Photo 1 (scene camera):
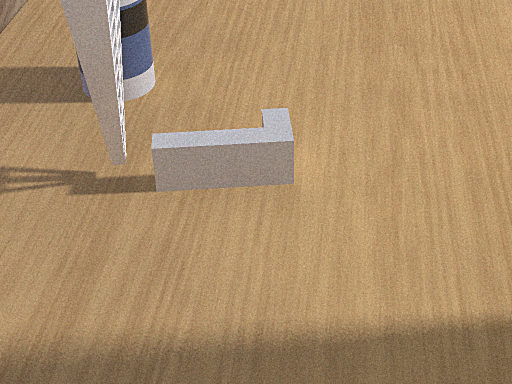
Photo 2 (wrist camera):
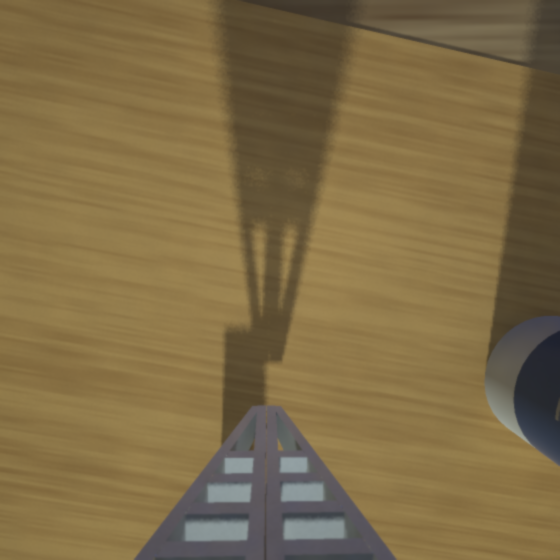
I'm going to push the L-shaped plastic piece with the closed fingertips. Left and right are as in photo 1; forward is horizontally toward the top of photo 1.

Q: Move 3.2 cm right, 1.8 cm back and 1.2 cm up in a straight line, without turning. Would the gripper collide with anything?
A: Yes.
